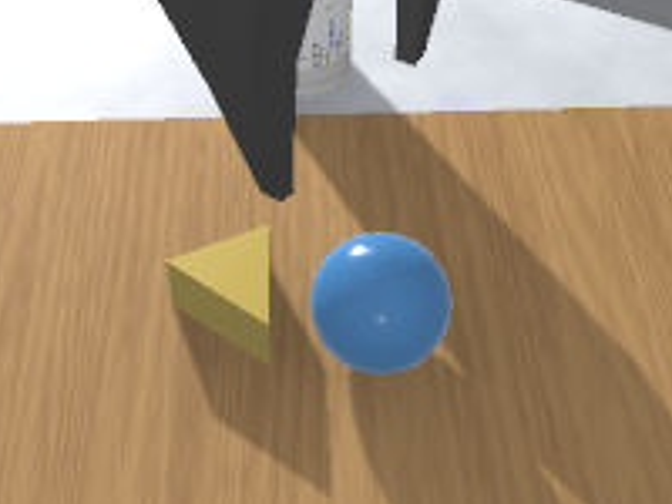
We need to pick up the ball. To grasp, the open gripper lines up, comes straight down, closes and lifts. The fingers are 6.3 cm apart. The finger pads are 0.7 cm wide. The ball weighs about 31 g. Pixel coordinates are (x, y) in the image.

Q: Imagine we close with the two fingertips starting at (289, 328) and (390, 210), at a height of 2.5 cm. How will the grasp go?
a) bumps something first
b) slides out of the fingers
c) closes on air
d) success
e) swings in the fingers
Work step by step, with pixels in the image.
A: Way in: clear.
The fingers overlap it by 1.6 cm from their tips.
They meet a corner or a slope.
That's too steep for friction to hold.
Answer: b
